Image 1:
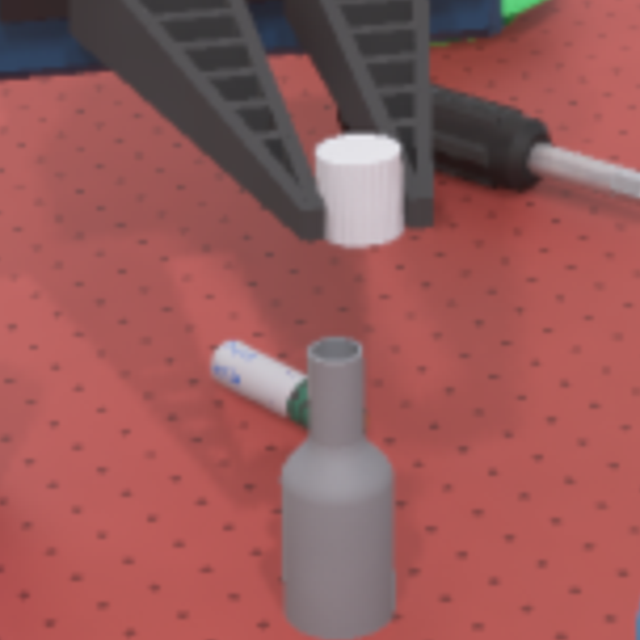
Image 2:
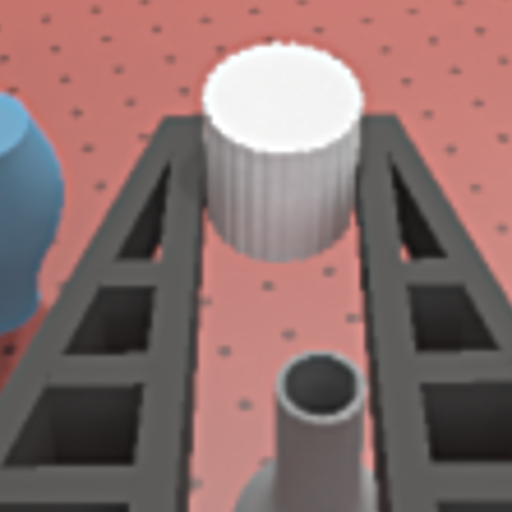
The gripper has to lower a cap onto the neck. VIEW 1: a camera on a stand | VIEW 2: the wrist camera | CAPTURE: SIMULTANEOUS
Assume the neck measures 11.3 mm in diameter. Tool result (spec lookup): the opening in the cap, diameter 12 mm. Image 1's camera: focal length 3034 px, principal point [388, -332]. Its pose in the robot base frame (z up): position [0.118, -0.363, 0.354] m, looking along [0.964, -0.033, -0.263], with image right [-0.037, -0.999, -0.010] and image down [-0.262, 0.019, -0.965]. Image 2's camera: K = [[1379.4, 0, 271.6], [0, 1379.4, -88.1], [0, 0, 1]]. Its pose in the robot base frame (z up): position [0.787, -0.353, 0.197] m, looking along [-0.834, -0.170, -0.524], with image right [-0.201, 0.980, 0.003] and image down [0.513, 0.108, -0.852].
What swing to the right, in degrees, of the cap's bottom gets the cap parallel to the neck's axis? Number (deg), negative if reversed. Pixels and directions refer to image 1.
-1.6

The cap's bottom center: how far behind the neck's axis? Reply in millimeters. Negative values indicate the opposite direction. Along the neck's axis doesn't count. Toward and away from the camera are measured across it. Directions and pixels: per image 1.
-1.5

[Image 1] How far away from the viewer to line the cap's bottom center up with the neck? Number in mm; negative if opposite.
1.5

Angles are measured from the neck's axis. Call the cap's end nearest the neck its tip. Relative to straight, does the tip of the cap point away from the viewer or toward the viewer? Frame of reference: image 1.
toward
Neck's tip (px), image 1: [335, 349]
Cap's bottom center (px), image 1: [361, 229]
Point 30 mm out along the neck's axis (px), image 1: [333, 213]
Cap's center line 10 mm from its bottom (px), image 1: [359, 182]
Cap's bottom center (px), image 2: [279, 205]
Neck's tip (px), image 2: [320, 384]
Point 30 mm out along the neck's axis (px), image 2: [326, 203]
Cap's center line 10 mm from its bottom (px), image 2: [281, 142]
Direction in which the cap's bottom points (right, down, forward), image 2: [-0.02, 0.81, 0.58]
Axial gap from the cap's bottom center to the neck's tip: 27.1 mm
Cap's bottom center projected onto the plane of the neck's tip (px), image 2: [278, 367]
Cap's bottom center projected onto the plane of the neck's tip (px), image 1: [363, 352]

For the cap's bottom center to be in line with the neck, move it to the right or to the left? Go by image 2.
Right

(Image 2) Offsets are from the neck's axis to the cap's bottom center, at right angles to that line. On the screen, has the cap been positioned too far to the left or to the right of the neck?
It has been positioned too far to the left.
